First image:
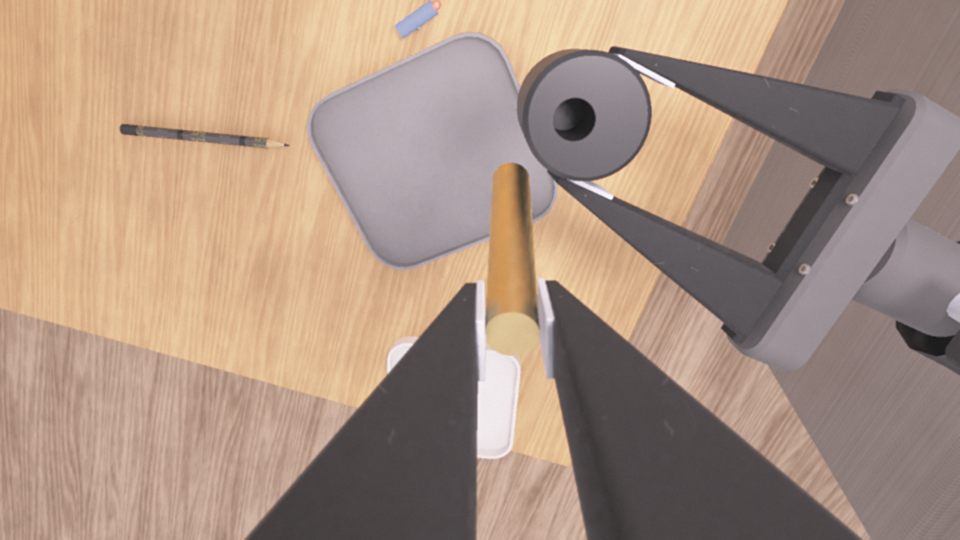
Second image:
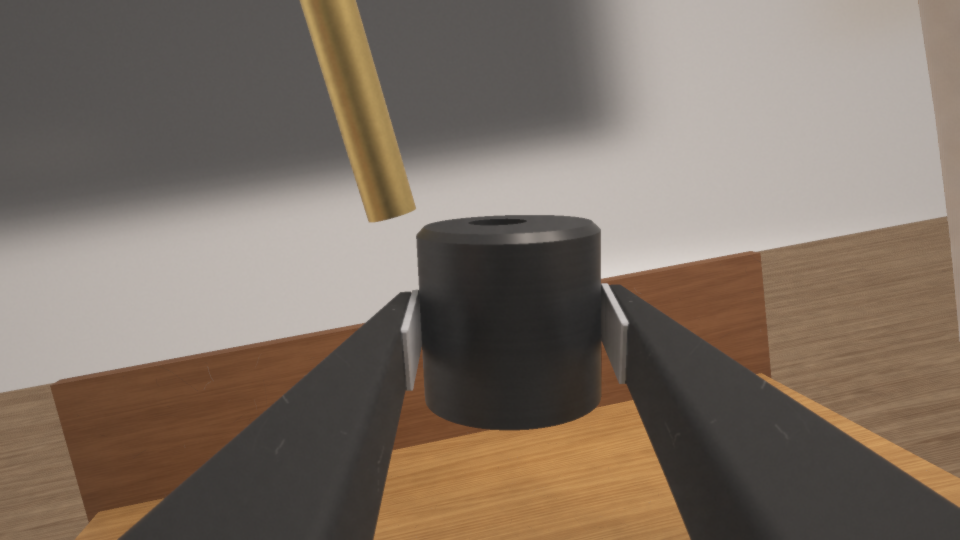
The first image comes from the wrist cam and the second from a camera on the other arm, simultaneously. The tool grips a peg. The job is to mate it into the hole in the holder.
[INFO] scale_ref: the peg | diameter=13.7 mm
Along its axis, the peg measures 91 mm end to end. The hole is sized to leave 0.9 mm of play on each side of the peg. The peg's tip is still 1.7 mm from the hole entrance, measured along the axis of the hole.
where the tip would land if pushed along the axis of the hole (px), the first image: (510, 178)
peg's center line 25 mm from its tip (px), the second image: (365, 125)
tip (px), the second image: (392, 215)
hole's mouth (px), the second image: (497, 221)
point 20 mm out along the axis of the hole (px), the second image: (495, 143)
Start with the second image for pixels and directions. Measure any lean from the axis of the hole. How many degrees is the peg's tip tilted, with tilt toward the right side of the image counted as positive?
13°
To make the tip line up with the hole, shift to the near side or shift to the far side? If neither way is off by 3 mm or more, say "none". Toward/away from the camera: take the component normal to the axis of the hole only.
near side
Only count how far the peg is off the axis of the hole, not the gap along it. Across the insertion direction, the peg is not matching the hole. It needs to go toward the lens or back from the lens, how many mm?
Toward the lens, 13.1 mm.
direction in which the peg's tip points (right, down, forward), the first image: [0.04, -0.54, 0.84]
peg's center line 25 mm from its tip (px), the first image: (511, 211)
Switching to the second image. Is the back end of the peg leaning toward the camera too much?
Yes
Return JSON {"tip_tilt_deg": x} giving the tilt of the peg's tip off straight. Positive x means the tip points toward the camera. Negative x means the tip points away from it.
{"tip_tilt_deg": -3}
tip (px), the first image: (511, 179)
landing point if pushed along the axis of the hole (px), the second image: (392, 221)
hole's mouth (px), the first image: (574, 119)
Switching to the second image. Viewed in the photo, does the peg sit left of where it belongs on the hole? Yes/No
Yes
